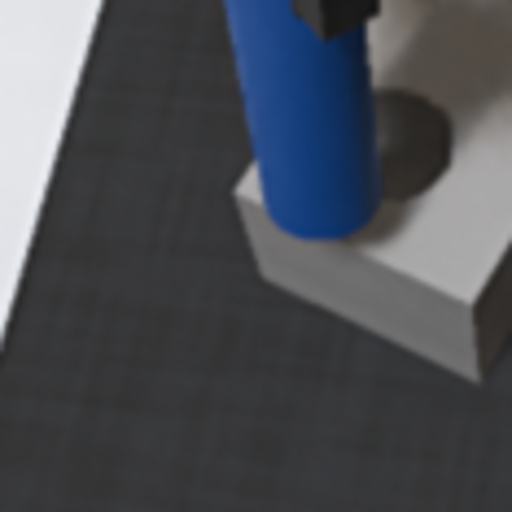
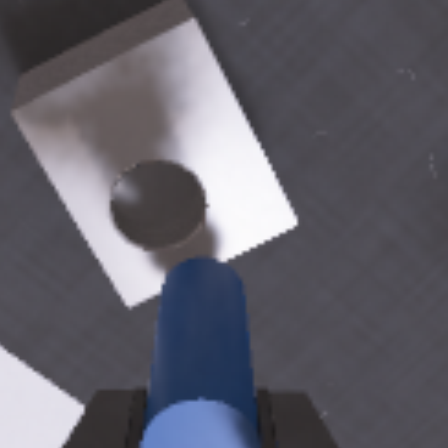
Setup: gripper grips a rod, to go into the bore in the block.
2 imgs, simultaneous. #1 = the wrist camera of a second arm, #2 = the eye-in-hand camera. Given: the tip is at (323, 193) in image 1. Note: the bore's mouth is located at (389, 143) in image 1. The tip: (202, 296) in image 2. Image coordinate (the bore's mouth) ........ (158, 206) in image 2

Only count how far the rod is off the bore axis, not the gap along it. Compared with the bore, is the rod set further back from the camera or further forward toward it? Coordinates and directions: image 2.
Further back

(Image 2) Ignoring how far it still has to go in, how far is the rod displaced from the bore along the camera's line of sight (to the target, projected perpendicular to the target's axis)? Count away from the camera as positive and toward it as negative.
+18 mm

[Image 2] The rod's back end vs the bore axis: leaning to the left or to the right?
Left

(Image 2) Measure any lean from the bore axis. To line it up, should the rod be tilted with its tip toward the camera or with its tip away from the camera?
Tilt it 7° with its tip toward the camera.

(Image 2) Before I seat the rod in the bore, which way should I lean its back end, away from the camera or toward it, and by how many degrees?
Away from the camera, by 7 degrees.
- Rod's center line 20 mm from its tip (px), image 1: (310, 108)
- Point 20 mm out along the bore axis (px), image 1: (378, 77)
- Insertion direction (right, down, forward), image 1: [0.07, 0.45, 0.89]
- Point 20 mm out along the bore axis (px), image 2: (165, 243)
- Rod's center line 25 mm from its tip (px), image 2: (202, 343)
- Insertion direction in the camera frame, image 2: [-0.11, -0.33, 0.94]
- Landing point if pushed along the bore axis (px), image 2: (196, 270)
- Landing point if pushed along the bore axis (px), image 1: (332, 232)
